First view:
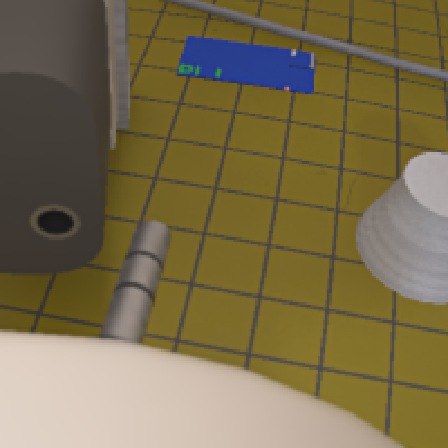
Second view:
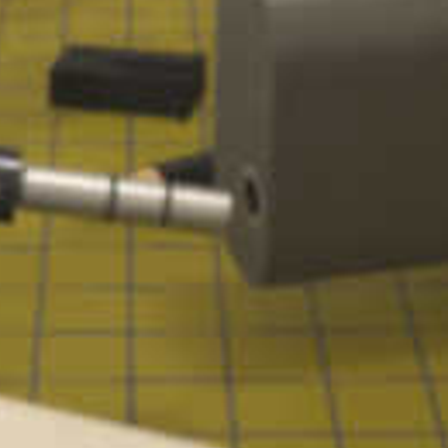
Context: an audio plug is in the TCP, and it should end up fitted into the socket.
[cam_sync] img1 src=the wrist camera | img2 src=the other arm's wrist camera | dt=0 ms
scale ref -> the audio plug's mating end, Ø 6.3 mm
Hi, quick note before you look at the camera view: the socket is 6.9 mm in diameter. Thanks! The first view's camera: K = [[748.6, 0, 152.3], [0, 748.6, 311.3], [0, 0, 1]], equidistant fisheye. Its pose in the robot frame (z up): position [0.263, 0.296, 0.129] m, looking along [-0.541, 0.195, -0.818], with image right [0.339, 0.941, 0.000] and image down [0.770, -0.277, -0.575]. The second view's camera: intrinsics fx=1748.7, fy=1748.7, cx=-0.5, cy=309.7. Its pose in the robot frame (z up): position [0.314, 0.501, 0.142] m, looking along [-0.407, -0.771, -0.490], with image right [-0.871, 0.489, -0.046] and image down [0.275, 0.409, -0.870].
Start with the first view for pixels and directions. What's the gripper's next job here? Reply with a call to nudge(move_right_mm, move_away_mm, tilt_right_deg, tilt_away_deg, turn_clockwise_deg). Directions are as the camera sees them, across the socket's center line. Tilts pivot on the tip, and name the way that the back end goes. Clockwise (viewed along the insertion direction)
nudge(-17.5, 8.4, 12, 9, 0)
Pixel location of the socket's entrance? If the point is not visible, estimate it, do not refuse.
(55, 222)
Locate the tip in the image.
(154, 231)
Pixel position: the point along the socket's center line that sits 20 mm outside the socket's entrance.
(45, 310)
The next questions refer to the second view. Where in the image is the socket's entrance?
(251, 197)
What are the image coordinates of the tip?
(232, 215)
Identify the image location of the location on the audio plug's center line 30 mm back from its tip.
(17, 187)
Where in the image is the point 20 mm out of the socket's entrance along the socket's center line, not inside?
(121, 212)
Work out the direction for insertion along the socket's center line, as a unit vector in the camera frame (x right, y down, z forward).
[0.99, -0.12, 0.12]
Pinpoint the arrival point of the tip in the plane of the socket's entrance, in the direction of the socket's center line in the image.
(290, 208)
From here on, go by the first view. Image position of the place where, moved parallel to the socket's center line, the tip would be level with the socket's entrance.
(153, 196)
